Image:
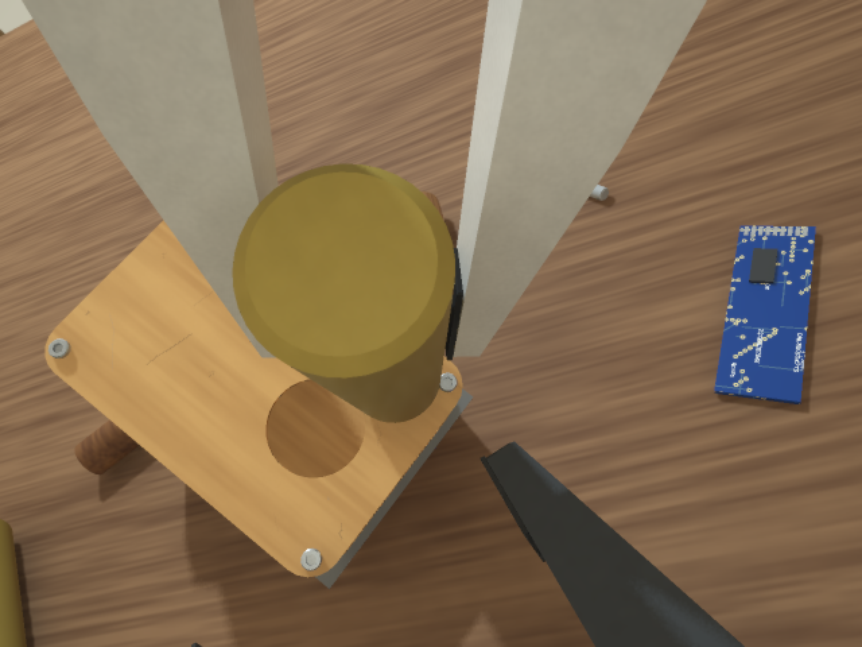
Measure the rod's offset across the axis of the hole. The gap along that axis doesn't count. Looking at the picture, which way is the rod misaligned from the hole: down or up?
Up
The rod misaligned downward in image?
No
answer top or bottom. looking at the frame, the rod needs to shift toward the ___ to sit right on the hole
bottom
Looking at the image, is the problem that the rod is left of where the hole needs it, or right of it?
It's right of it.
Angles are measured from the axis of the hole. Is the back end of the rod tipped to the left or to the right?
left
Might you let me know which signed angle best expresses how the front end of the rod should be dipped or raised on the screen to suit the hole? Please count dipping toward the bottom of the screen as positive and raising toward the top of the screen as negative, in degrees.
+4°
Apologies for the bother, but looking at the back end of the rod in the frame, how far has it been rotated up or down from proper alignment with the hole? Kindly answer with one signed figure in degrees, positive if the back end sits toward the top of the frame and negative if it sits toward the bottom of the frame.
-4°
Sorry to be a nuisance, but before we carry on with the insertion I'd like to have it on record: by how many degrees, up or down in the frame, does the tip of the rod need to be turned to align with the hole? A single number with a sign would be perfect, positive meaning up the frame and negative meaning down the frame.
-4°
